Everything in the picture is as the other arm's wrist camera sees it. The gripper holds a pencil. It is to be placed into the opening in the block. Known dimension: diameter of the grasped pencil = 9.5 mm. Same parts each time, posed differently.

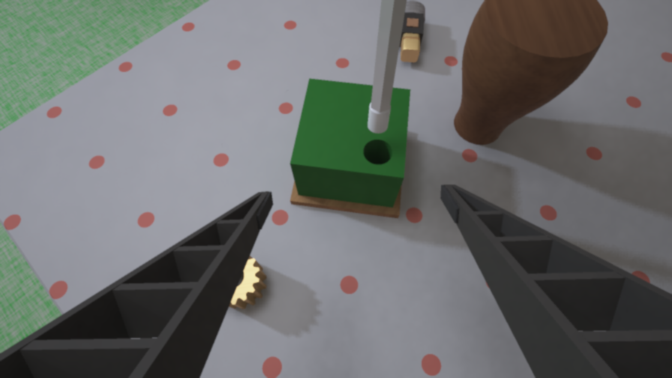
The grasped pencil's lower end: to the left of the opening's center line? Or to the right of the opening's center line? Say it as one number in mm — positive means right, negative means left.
-2.3

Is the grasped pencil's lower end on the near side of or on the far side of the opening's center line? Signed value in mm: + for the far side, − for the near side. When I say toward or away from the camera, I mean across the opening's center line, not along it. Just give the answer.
4.3
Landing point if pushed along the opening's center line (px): x=374, y=144
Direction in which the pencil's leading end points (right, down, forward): [0.01, 0.55, 0.83]
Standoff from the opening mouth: 15.2 mm

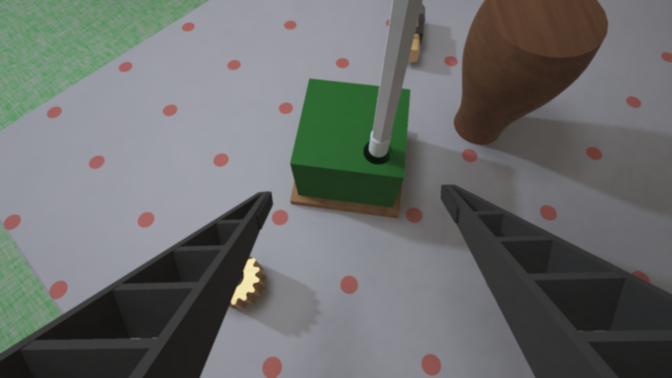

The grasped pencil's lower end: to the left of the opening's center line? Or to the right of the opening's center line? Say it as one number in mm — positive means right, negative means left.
0.0

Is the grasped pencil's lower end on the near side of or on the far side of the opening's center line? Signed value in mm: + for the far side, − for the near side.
0.0
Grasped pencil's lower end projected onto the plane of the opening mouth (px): x=377, y=151
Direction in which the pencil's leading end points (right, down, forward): [0.01, 0.42, 0.91]
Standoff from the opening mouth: 2.0 mm

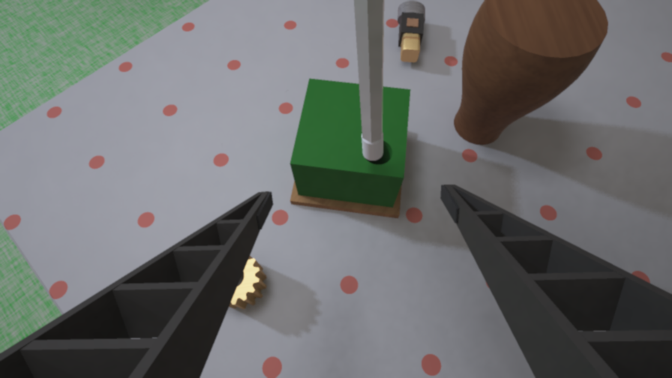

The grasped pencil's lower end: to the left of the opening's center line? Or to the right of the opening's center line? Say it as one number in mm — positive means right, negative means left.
-2.2

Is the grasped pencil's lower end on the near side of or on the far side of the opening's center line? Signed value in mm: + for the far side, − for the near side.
-8.9
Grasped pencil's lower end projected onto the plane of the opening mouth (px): x=370, y=166
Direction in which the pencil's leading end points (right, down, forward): [0.10, 0.50, 0.86]
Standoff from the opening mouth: 12.5 mm

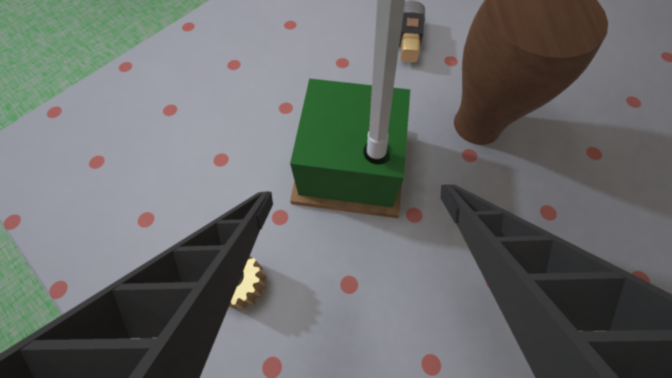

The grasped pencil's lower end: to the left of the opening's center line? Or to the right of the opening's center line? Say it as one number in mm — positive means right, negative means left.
-0.6

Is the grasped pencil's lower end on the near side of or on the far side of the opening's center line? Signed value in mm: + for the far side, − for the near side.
-3.1
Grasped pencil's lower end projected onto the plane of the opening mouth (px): x=375, y=156
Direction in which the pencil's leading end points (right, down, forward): [0.04, 0.50, 0.86]
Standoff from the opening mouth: 4.8 mm

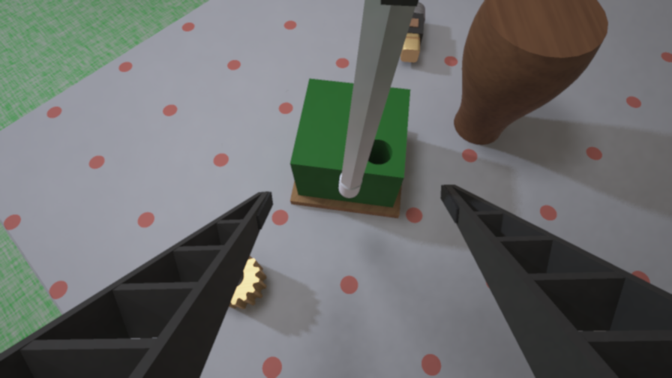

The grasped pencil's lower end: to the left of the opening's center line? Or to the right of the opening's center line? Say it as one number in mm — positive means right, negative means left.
-11.4

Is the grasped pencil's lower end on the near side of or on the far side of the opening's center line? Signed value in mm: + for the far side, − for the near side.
-27.0
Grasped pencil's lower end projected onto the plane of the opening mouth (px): x=348, y=196
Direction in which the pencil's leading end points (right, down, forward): [-0.03, 0.29, 0.96]
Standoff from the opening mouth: 9.4 mm

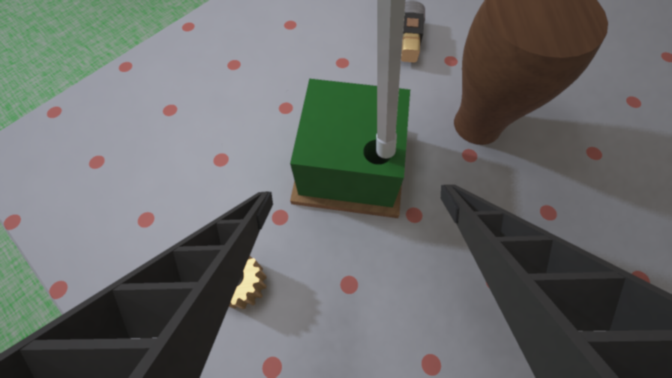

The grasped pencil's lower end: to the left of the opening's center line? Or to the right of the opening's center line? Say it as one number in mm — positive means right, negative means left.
4.0
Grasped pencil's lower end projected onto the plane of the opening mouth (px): x=385, y=152
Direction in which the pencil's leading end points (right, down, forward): [0.10, 0.46, 0.88]
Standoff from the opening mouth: 1.5 mm

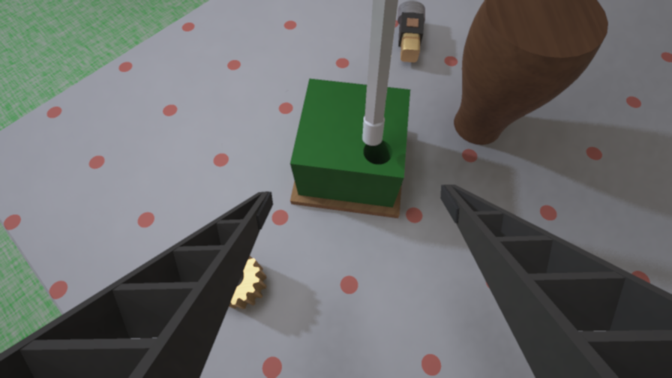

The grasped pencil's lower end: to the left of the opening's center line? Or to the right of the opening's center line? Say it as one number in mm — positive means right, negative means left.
-3.8
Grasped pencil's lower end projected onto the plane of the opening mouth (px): x=370, y=151
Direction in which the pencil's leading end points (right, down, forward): [0.01, 0.59, 0.81]
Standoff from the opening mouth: 10.7 mm

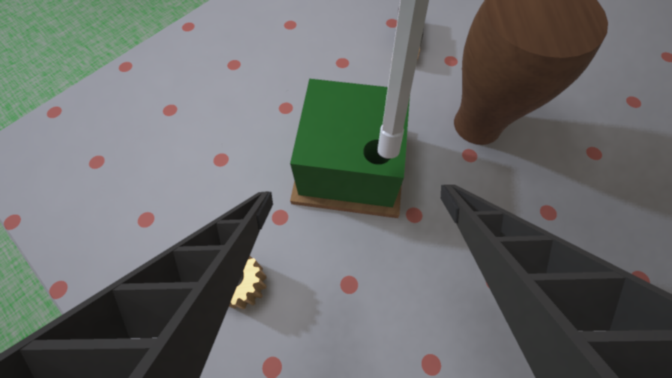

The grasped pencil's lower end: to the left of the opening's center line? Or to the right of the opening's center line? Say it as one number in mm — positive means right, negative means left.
4.9

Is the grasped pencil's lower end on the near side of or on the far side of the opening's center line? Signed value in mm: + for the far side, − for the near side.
-11.9
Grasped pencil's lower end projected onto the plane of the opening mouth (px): x=382, y=173
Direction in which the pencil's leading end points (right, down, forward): [-0.01, 0.63, 0.78]
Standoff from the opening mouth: 21.2 mm
